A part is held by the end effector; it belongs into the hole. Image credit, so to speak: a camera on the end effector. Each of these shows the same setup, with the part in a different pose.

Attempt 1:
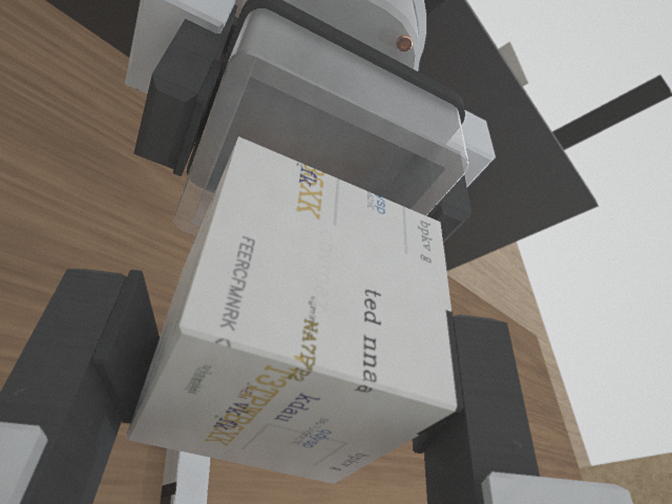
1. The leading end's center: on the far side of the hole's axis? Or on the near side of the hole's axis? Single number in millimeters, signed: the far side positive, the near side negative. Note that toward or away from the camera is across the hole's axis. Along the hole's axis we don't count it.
0.7

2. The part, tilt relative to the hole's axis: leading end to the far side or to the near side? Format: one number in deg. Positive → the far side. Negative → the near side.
0

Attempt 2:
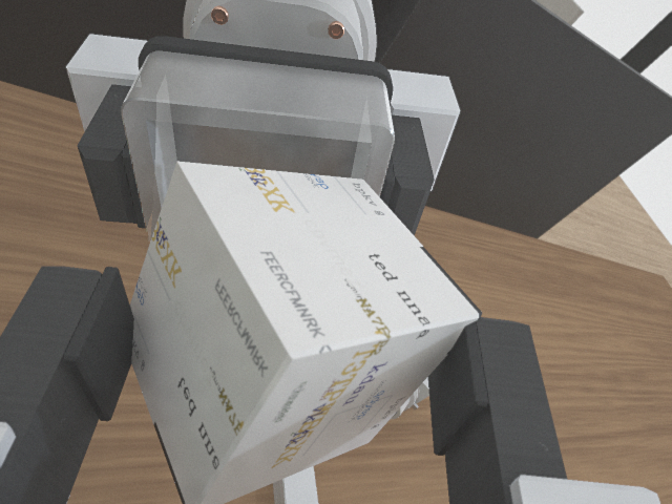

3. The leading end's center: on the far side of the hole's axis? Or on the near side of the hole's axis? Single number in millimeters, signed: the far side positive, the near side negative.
-2.4

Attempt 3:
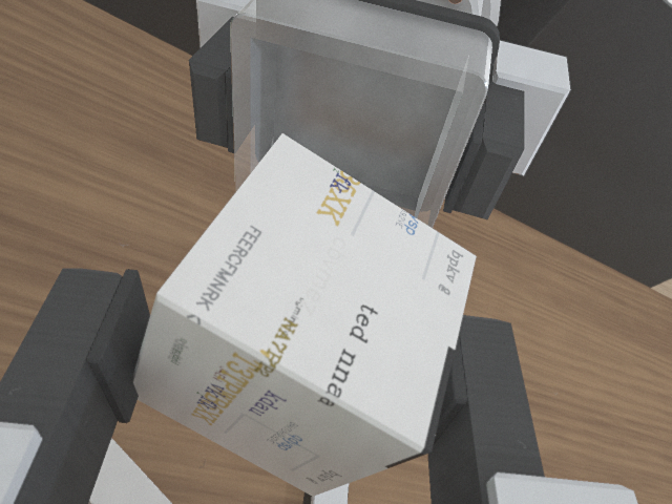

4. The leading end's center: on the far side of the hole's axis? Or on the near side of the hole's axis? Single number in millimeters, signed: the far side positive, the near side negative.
6.2

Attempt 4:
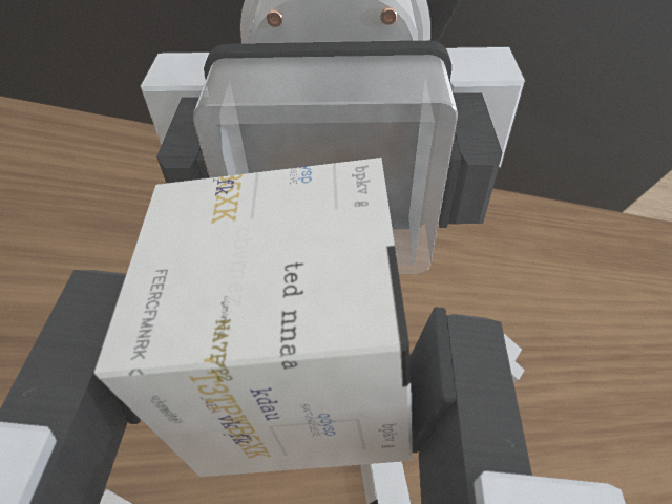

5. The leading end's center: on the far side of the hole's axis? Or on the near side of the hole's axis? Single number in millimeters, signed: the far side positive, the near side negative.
-1.3

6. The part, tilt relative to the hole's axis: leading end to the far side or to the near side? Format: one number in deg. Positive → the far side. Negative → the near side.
0

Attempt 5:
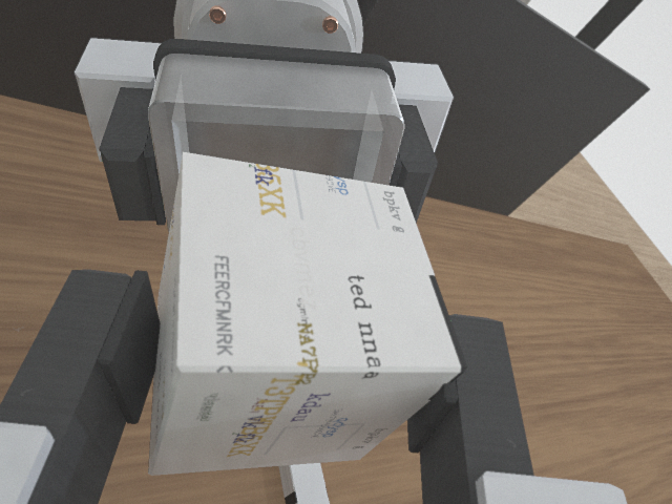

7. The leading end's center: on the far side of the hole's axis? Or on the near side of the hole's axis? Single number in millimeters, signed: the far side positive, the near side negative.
-6.4

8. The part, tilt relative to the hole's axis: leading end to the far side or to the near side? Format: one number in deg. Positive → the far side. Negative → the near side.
-3
